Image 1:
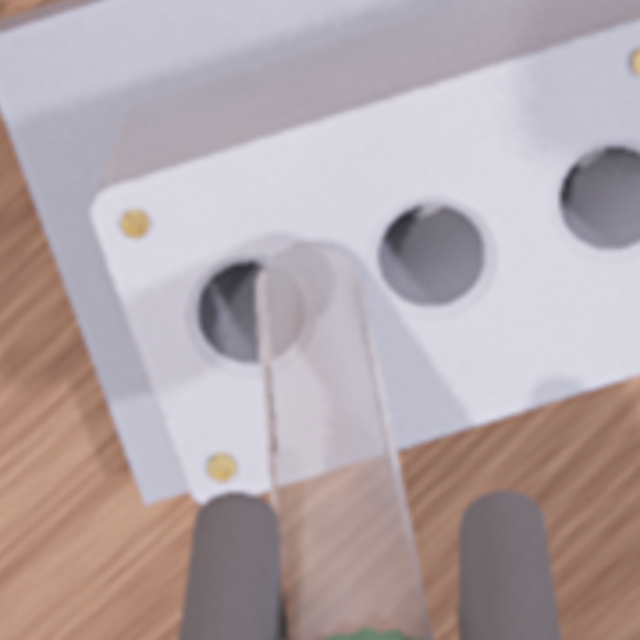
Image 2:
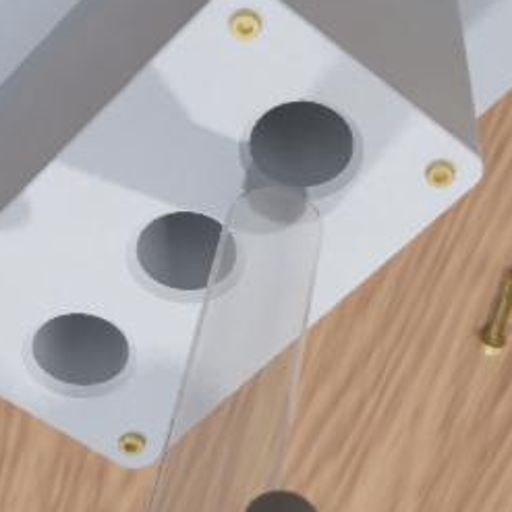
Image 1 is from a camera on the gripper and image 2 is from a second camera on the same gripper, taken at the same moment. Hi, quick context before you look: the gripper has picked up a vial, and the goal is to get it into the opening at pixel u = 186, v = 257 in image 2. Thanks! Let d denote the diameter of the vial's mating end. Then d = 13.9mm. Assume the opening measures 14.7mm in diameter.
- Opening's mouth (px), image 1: (432, 259)
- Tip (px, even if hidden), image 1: (308, 289)
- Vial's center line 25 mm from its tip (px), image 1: (322, 385)
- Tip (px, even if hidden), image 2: (275, 224)
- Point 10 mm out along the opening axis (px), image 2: (182, 301)
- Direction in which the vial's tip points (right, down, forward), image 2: [0.03, -0.55, 0.84]
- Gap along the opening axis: 5.6 mm
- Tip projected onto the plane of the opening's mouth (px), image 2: (275, 201)
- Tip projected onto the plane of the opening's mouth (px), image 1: (308, 275)

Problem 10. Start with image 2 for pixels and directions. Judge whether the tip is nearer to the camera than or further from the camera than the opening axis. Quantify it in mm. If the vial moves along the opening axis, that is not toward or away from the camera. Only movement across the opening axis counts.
Nearer, 11.1 mm

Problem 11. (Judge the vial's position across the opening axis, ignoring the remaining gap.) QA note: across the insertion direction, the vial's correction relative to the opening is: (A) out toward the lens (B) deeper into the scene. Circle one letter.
B

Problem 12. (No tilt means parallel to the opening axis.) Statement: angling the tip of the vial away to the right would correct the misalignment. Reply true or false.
false

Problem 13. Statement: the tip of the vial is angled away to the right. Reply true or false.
true

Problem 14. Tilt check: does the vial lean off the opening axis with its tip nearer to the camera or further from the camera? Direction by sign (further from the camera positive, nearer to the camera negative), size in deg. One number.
4

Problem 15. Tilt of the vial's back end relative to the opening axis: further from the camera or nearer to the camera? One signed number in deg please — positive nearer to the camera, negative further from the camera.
4
